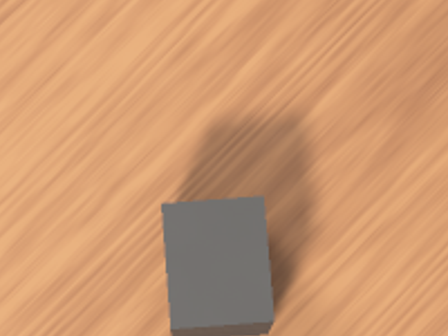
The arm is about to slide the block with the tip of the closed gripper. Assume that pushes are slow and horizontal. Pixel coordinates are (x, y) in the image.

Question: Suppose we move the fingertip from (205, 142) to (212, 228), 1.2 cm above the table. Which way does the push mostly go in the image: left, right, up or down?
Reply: down

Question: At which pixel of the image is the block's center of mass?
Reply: (216, 271)

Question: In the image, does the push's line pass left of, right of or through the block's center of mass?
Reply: Through it

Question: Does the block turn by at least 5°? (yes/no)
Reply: no
